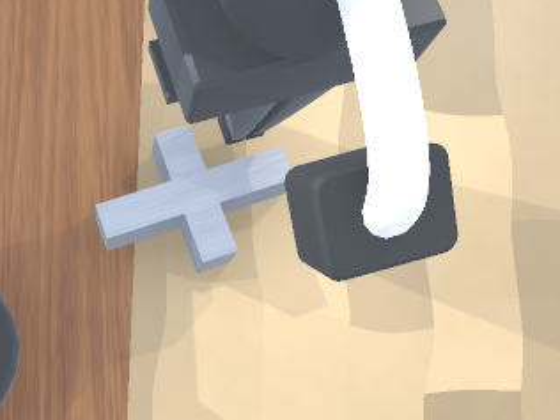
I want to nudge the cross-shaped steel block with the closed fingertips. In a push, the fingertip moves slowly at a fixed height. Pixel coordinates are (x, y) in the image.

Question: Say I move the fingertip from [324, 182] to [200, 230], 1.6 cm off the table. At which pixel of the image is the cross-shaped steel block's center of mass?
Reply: [192, 199]

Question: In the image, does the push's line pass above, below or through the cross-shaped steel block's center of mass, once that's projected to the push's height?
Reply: Below it

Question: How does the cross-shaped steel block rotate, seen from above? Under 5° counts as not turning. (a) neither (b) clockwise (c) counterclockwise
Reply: b
